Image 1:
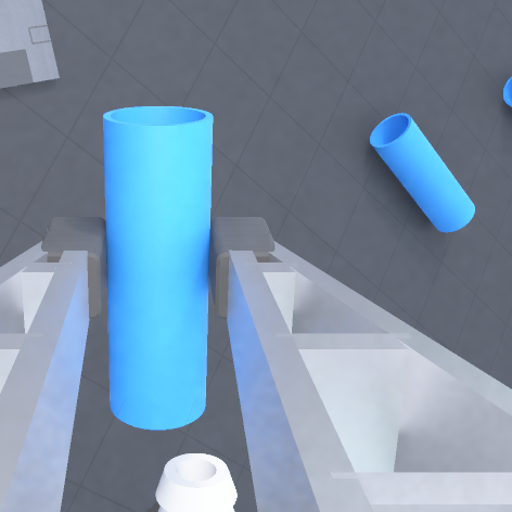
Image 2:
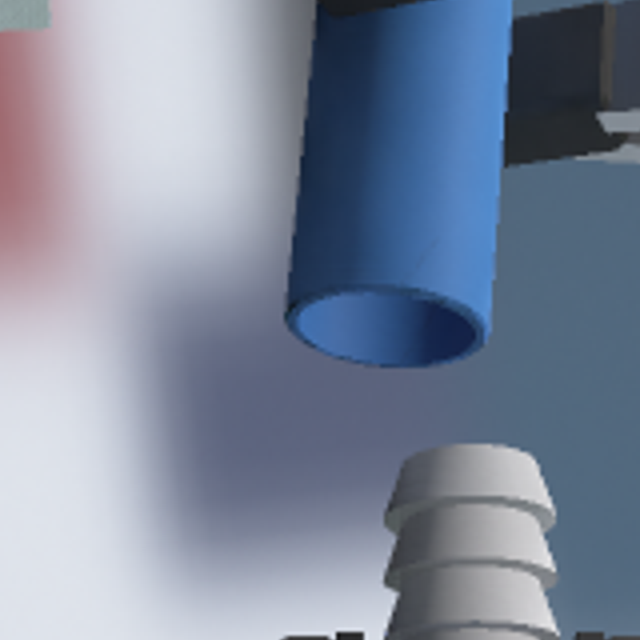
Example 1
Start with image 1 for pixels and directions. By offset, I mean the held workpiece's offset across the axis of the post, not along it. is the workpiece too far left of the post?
yes

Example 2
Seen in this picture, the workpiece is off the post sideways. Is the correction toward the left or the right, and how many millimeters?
Toward the right, 6.6 mm

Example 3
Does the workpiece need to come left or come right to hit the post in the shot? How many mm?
Right, 6.6 mm

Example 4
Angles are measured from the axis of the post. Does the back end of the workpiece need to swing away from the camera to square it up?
Yes

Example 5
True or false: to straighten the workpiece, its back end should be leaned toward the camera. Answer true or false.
false

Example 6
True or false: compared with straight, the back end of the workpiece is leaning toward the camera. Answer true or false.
true

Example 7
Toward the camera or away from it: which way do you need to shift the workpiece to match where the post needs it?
Toward

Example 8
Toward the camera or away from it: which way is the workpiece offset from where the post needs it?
Away
